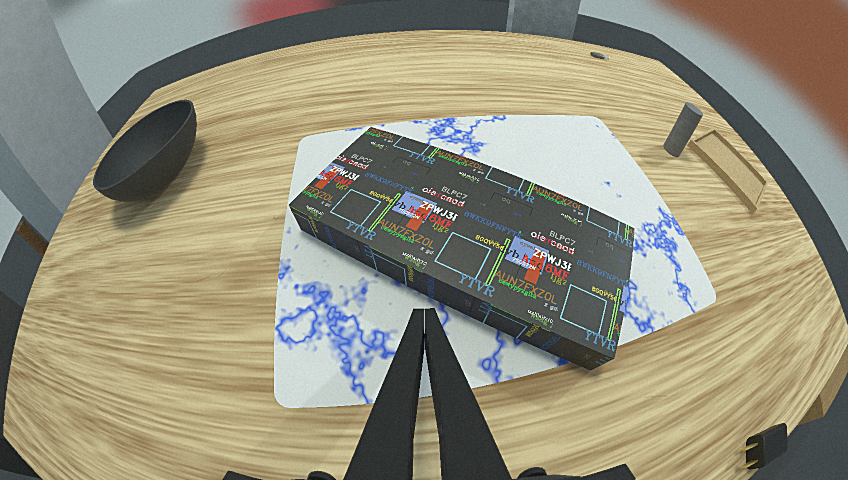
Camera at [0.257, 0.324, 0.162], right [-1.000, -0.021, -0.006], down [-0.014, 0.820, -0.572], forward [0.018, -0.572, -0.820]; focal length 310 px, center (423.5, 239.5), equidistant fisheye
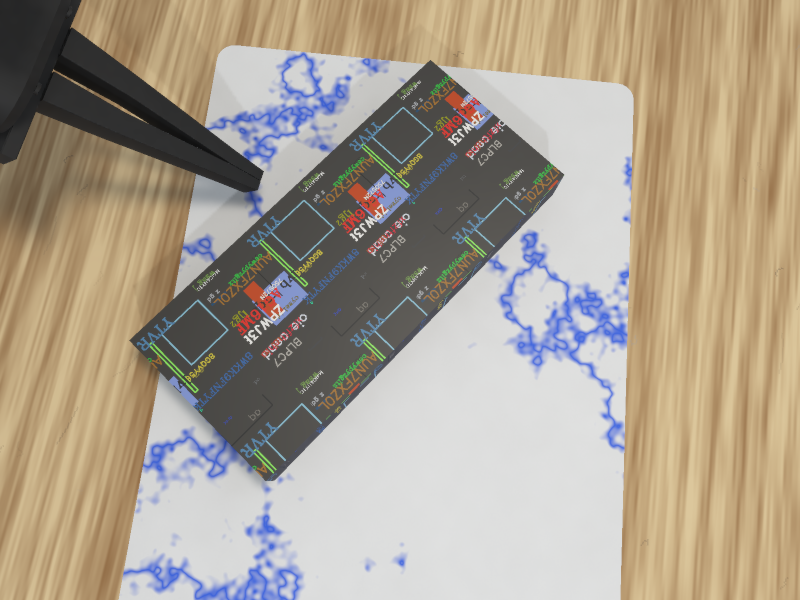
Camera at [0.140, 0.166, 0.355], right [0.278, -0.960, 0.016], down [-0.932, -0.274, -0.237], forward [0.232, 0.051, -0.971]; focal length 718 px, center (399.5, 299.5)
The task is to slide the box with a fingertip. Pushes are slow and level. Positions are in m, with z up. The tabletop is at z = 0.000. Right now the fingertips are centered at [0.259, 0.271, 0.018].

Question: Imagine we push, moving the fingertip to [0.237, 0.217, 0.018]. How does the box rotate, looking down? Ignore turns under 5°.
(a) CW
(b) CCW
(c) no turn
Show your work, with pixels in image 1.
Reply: The push goes from [424, 320] to [464, 230].
In image 1, it goes mostly up.
The center of mass is at [467, 227]. Projected to the push's height, it's at [467, 222].
The push's line passes through the center of mass.
Pushing up, through the center of mass, slides it with almost no turn.
Answer: c

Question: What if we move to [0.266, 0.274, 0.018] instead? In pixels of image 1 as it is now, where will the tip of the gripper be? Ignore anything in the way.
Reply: [409, 324]

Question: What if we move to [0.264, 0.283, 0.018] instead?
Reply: [413, 341]
